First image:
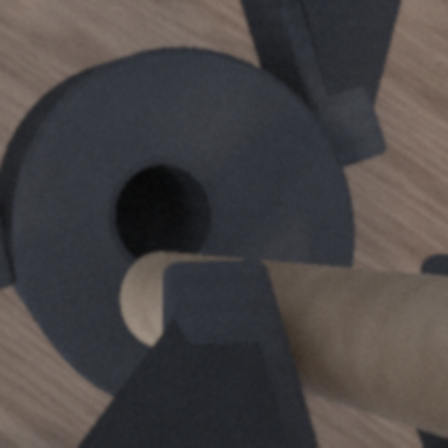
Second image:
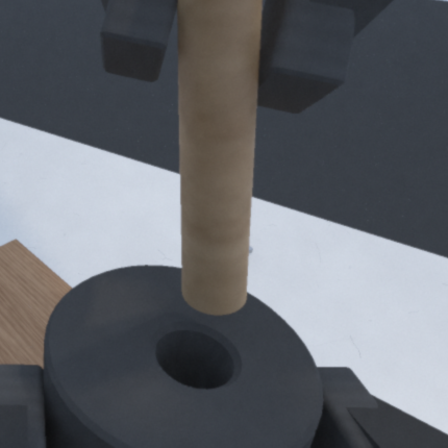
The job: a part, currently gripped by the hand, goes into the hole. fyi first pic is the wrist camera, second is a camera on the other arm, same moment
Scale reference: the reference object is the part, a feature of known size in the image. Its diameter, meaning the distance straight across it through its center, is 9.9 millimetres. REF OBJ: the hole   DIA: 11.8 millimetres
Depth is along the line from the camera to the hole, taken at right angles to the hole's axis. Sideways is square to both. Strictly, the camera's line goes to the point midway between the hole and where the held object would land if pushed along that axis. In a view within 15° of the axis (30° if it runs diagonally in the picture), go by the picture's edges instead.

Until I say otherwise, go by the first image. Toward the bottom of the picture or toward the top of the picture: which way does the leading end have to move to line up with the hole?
up
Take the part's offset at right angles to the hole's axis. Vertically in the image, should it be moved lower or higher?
Higher
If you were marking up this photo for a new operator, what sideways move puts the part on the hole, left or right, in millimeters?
Right, 1.8 mm
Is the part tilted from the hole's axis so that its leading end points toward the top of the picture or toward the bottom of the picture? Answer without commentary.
down
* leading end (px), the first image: (162, 299)
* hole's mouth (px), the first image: (165, 216)
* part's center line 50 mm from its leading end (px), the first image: (411, 347)
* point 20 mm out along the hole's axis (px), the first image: (209, 231)
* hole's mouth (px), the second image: (195, 353)
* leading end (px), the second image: (213, 292)
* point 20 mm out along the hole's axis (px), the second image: (215, 246)
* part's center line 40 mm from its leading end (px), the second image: (217, 56)
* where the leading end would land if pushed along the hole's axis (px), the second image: (208, 319)
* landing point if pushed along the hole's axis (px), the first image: (152, 292)
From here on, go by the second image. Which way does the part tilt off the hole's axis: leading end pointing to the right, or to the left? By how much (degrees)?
right, 7°
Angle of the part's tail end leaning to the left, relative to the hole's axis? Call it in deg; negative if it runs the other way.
7
